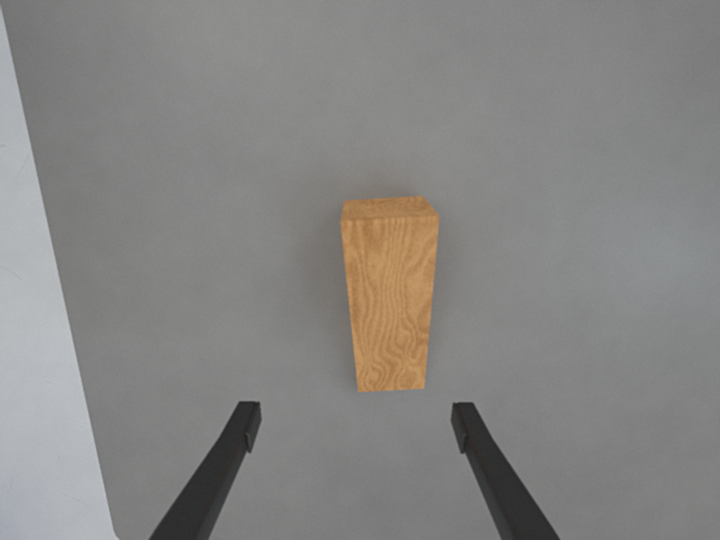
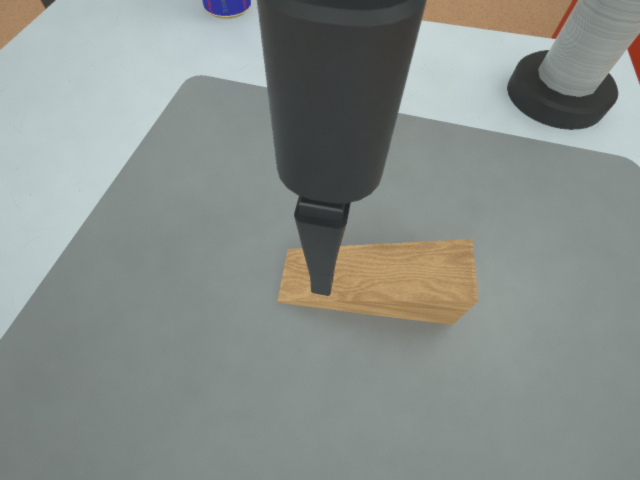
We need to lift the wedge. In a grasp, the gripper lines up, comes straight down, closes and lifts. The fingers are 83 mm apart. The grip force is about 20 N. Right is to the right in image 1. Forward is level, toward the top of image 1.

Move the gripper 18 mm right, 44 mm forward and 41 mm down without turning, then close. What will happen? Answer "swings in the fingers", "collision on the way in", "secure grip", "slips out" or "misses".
secure grip
